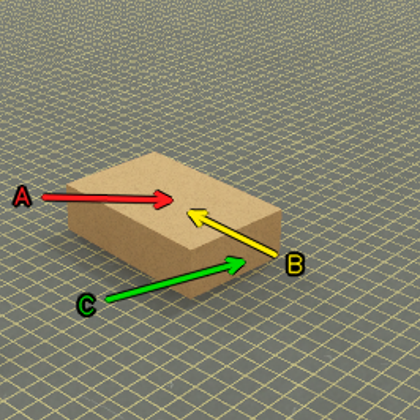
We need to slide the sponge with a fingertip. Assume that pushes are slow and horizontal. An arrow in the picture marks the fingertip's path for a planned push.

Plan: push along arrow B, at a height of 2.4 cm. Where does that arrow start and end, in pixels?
From (275, 254) to (191, 213)

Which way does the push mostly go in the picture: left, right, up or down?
left

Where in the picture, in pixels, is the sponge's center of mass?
(171, 219)

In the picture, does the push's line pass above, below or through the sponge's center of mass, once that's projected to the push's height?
Through it

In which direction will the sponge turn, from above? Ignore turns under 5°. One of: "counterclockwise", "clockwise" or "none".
none
